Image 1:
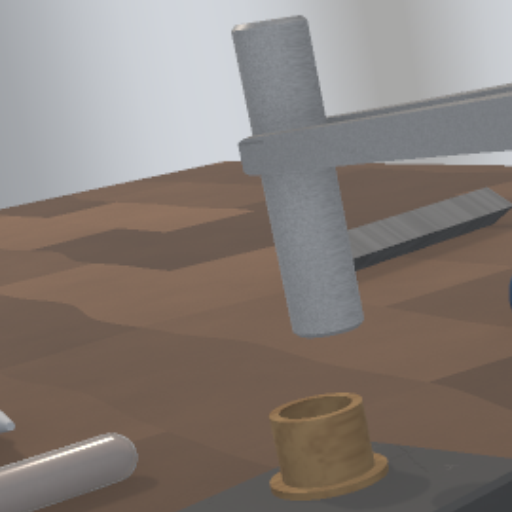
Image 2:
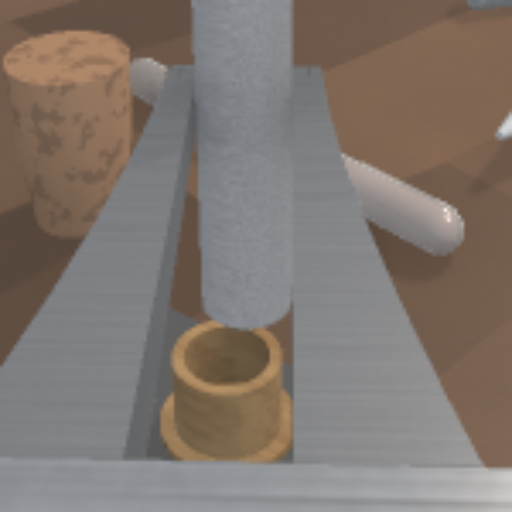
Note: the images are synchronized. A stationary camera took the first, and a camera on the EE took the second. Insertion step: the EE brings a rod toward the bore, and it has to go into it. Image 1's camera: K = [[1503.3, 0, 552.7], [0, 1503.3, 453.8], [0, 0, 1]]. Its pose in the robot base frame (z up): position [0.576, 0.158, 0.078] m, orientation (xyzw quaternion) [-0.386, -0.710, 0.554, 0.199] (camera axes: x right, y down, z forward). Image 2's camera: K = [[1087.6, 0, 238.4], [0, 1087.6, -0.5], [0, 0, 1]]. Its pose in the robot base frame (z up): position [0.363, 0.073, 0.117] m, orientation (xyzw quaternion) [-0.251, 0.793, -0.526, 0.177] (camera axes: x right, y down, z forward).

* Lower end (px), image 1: (329, 329)
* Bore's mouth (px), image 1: (315, 407)
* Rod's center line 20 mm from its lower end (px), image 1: (303, 200)
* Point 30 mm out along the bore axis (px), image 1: (276, 214)
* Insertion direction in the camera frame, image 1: [0.15, 0.94, 0.31]
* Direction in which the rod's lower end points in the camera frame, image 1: [0.15, 0.94, 0.31]
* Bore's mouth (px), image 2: (226, 355)
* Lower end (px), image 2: (246, 304)
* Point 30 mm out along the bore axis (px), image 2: (222, 157)
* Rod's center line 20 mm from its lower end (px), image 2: (244, 165)
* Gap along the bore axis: 11.2 mm
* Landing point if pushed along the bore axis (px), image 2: (248, 375)
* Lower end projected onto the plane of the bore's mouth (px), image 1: (343, 399)
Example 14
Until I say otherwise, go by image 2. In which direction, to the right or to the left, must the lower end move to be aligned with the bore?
Left
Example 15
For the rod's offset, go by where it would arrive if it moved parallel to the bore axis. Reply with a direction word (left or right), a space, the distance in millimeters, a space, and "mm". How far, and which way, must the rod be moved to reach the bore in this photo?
left 2.7 mm
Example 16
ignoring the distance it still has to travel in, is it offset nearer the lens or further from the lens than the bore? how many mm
nearer the lens, 3.9 mm
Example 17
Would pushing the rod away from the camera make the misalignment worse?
No
